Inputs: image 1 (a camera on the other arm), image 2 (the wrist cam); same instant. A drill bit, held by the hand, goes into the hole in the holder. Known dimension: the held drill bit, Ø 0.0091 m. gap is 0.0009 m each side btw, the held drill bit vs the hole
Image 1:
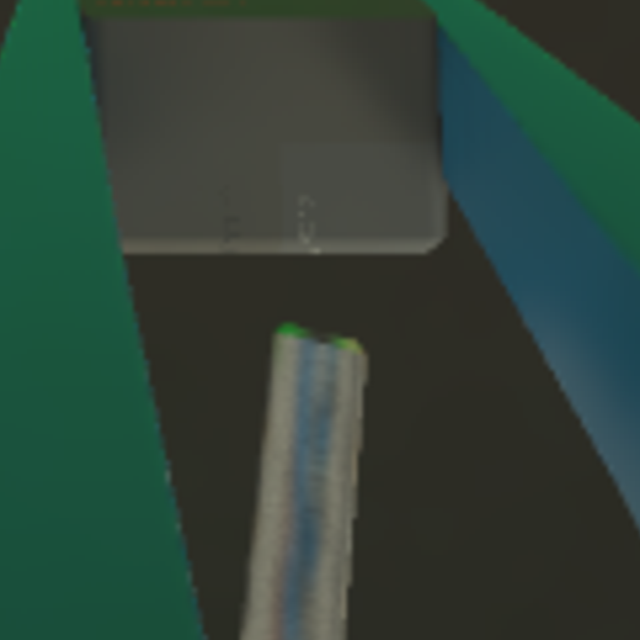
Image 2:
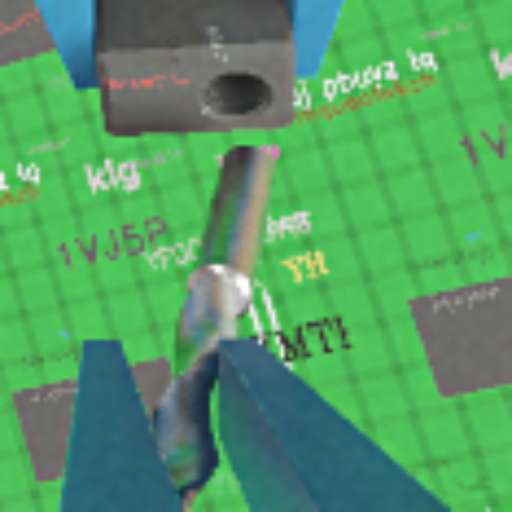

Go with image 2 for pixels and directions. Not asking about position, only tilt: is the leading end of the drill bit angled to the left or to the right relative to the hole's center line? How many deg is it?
Right, 11°
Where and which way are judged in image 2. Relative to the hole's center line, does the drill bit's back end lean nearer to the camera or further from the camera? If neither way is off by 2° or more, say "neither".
Nearer
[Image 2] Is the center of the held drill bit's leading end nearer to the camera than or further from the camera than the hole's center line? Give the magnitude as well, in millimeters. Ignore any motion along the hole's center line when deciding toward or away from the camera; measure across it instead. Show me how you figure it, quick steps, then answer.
Image 2: leading end at [249, 166], hole at [235, 97]
Image 1: leading end at [320, 333], hole at [314, 215]
Let g be the gap along the axis, d the offset away from image 2's camera, and s the offset to the right in image 2
s ≈ 0.6 mm
In image 2 it looks 11.2 mm out along the axis: 0.75 g + 0.66 d = 11.2
In image 1 it looks 10.4 mm out along the axis: 0.94 g - 0.34 d - 0.04 s = 10.4
Solving: g = 12.2 mm, d = 3.1 mm
Final answer: Further, 3.1 mm
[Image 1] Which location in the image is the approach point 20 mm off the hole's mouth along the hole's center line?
[320, 433]
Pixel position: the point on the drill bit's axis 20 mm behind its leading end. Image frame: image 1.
[297, 578]
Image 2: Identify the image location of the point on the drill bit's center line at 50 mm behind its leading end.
[203, 360]
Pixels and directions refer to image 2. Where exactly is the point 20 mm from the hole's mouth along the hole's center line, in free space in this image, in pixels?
[249, 194]
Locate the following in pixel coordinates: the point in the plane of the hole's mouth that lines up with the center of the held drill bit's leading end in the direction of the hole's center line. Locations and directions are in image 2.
[241, 109]
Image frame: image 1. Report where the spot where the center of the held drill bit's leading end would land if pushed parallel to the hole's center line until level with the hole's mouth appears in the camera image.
[316, 203]
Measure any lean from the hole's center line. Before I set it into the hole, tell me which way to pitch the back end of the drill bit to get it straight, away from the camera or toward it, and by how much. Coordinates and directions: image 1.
Away from the camera by 24°
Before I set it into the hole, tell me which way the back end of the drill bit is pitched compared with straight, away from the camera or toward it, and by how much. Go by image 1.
Toward the camera by 24°
